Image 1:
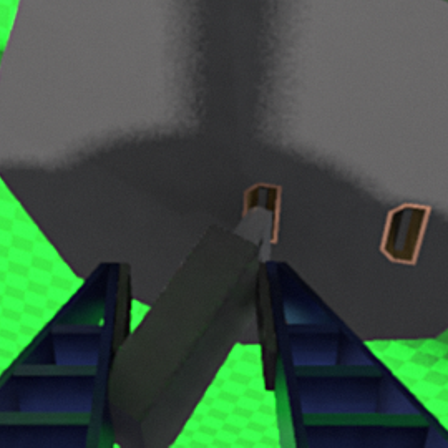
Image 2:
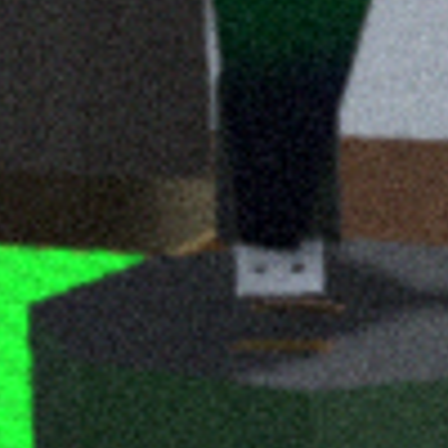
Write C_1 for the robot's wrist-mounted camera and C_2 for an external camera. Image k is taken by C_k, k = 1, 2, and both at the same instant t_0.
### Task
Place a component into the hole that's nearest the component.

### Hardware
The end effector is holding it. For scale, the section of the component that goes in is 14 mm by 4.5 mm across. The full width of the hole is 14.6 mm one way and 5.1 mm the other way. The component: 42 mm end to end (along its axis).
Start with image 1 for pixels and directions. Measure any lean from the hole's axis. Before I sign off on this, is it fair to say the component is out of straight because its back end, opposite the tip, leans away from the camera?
Yes
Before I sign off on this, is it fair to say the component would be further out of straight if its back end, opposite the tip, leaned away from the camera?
Yes
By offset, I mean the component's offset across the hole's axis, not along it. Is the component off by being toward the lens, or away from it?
Away from the lens, 2 mm.
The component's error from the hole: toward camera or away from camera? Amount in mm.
Away from camera, 2 mm.
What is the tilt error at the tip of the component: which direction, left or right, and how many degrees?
Right, 21°
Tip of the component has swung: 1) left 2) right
2
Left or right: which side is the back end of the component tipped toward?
Left
